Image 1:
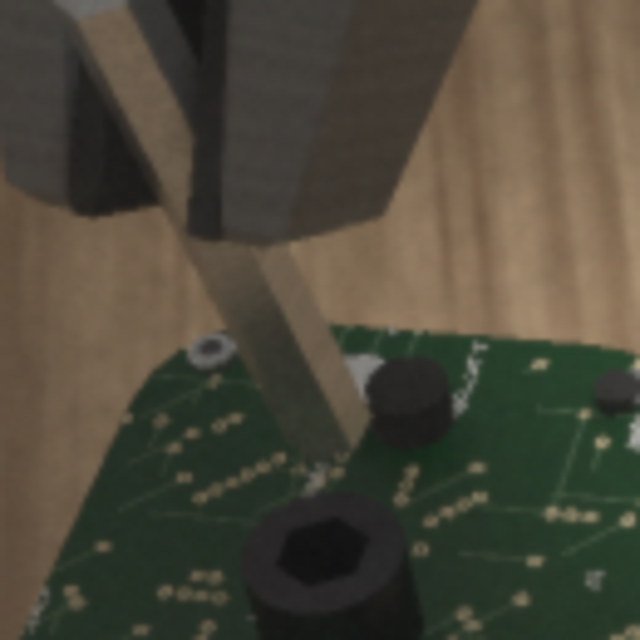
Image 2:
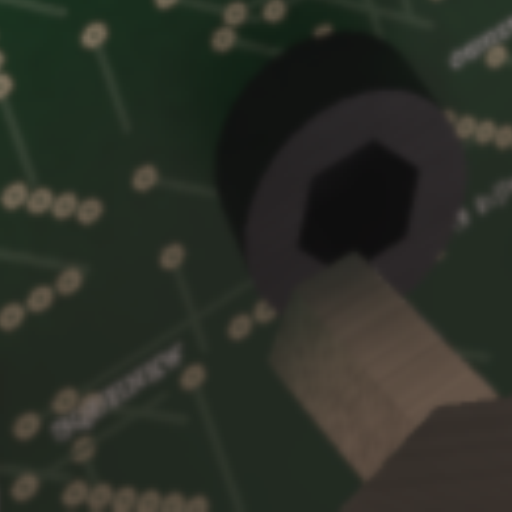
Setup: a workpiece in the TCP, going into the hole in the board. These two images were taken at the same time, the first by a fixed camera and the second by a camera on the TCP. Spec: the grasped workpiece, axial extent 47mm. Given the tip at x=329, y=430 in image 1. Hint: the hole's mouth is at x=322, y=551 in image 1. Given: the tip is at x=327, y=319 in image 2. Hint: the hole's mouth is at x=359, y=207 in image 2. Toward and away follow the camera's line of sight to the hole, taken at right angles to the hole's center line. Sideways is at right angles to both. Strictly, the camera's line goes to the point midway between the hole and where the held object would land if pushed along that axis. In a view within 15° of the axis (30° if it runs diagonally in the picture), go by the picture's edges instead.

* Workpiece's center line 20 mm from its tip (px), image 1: x=239, y=255
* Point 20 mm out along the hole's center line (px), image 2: x=473, y=410
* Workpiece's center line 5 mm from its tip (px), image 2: x=372, y=369
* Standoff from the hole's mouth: 8.9 mm
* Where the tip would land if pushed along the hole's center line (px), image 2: x=287, y=234
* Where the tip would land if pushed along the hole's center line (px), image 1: x=350, y=516

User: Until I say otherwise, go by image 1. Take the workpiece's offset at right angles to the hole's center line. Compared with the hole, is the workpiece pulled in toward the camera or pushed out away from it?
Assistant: Pushed out

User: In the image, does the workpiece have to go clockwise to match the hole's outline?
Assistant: No.

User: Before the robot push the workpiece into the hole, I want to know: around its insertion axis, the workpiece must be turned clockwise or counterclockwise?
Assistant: Counterclockwise

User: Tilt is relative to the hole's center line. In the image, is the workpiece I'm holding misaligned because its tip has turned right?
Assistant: Yes

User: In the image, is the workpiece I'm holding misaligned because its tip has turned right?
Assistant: Yes

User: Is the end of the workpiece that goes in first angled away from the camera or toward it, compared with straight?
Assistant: away

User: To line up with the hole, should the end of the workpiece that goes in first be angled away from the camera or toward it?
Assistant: toward

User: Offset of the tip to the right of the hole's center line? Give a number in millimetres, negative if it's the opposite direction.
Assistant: +2.6

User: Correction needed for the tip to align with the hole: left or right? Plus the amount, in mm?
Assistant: 2.6 mm left

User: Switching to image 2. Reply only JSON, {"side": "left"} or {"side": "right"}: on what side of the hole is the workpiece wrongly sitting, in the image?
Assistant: {"side": "left"}

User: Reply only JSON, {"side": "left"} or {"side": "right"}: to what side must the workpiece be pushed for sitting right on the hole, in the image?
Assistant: {"side": "right"}

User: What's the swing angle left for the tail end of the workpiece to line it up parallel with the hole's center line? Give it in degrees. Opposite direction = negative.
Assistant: +9

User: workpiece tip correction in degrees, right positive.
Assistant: 9
